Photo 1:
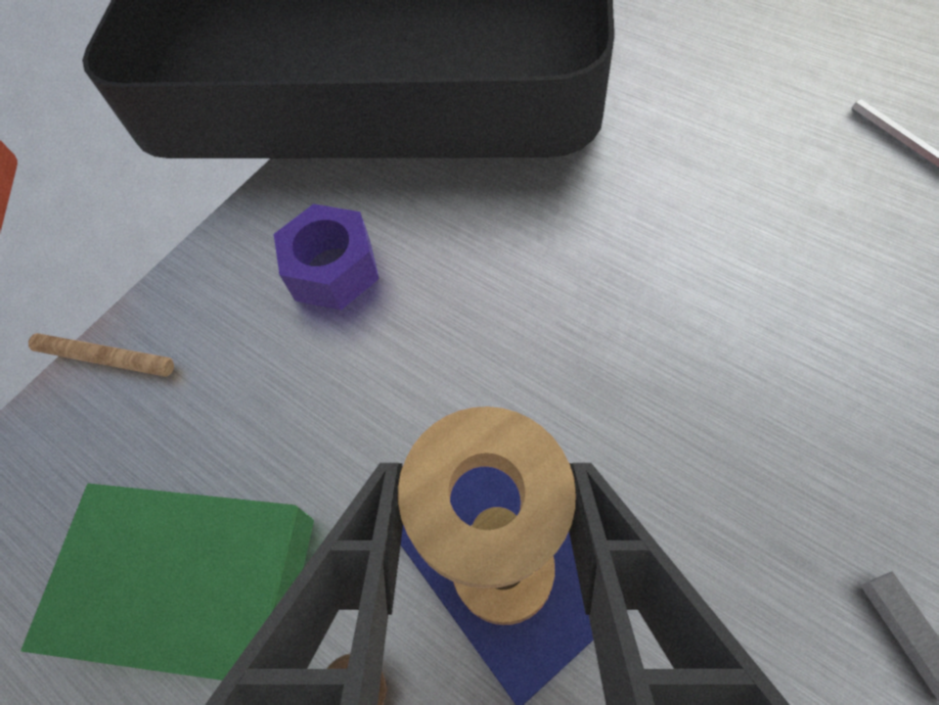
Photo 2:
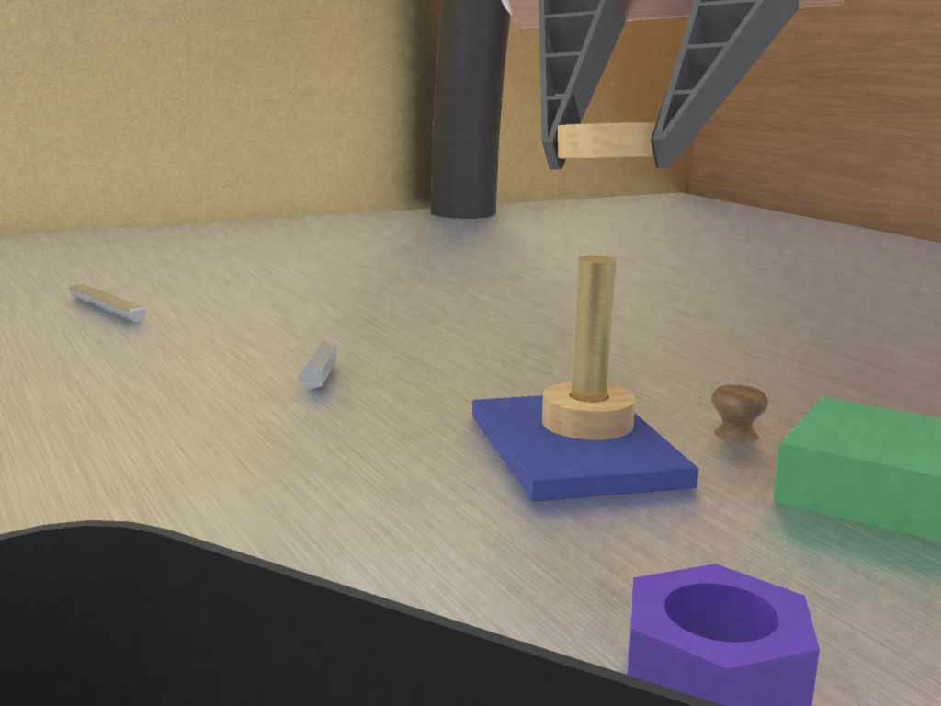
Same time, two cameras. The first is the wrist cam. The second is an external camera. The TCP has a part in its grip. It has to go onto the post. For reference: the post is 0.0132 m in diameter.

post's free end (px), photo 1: [497, 533]
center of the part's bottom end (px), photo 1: [485, 501]
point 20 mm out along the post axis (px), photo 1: [494, 514]
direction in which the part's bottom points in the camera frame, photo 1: [0.00, 0.40, 0.92]
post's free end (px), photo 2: [597, 258]
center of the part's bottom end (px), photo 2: [607, 157]
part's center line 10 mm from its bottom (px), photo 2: [607, 126]
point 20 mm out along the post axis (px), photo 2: [600, 201]
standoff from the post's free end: 34.8 mm
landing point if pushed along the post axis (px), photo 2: [601, 258]
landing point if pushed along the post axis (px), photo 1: [492, 537]

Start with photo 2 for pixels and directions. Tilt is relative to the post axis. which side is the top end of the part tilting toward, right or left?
left

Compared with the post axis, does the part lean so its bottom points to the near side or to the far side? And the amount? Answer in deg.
5.1° to the near side

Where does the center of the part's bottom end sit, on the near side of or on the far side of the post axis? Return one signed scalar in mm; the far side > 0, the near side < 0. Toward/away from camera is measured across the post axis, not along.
0.5
